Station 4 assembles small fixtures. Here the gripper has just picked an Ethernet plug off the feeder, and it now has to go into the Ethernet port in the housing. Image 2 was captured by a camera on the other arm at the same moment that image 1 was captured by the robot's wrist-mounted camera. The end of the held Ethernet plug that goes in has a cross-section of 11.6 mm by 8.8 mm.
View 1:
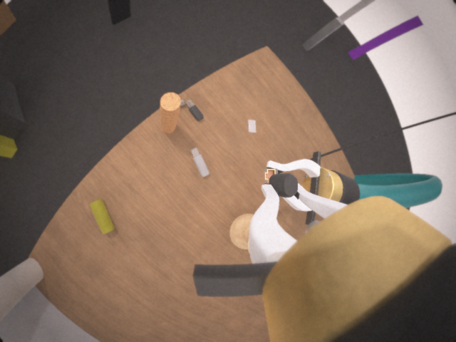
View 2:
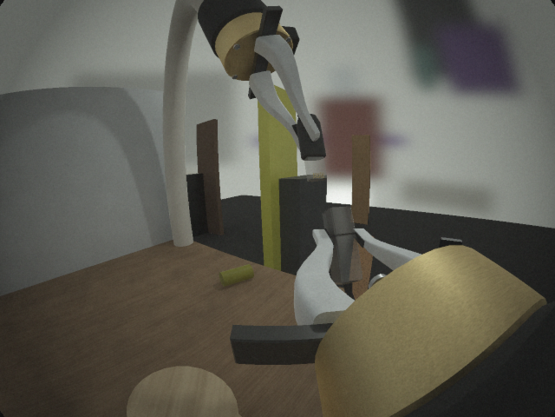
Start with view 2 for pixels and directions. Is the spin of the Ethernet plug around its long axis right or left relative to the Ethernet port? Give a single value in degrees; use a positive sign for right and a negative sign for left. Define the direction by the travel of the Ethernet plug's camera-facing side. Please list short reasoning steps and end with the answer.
Across its tip, its midline runs from (308, 180) to (325, 179)
Matched to the Ethernet port, that would run from (308, 180) to (325, 179)
So it's rolled about 0°
Final answer: 0

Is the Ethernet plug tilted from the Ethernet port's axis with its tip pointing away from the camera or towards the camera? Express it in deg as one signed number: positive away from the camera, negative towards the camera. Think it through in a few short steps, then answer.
Tip at (317, 180)
20 mm back along its center line: (312, 150)
If it were straight, that would be at (311, 153)
The difference has a component of 2.8 px towards the camera
At about 0.73 px/mm, that's 2.8 / 0.73 = 3.8 mm
Its back end leans asin(3.8 / 20) = 11° that way, so its tip points away from the camera
Final answer: 11

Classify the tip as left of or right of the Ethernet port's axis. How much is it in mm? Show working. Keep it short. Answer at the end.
Tip at (317, 180), Ethernet port at (336, 210)
Gap along the axis ≈ 21.6 mm
Pushed straight in, it lands at (323, 212)
Its miss has a component of 13.1 px left
Scale that way ≈ 1.6 px/mm
Offset = 13.1 / 1.6 = 8.2 mm
Final answer: 8.2 mm left
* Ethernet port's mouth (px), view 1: (271, 175)
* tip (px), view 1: (271, 183)
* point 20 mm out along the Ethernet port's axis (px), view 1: (273, 174)
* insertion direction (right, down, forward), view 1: [0.16, 0.07, 0.99]
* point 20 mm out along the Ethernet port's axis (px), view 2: (330, 180)
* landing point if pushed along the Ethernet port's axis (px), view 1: (269, 183)

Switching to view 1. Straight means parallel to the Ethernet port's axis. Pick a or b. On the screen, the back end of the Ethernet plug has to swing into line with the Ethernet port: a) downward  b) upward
b
